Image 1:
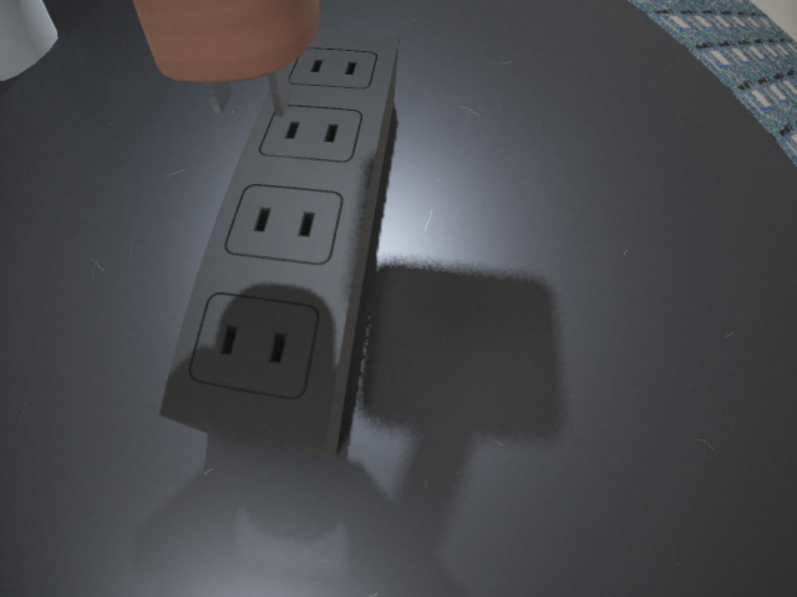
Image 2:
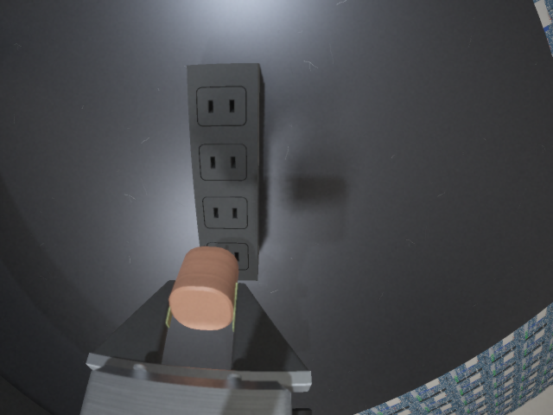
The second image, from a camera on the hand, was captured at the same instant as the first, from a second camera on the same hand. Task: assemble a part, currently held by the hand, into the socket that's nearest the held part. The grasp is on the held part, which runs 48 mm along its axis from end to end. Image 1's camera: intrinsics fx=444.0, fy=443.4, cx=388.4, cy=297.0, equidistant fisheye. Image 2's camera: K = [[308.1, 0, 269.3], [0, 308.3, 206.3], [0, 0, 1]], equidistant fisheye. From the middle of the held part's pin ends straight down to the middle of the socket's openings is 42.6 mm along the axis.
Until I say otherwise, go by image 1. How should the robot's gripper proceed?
It's lined up and straight, so push it straight in.
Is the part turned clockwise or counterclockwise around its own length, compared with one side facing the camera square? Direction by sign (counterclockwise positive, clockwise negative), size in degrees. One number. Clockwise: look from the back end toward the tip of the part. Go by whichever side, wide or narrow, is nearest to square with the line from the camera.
-27
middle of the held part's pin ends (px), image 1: (253, 106)
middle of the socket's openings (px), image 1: (284, 221)
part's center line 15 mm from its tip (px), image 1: (239, 44)
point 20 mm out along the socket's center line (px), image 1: (271, 175)
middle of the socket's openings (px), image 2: (225, 213)
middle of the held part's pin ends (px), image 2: (215, 249)
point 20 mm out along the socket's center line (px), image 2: (221, 228)
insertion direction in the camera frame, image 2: [-0.01, -0.44, 0.90]
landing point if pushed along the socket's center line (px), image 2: (225, 213)
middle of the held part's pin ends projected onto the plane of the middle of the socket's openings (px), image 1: (283, 222)
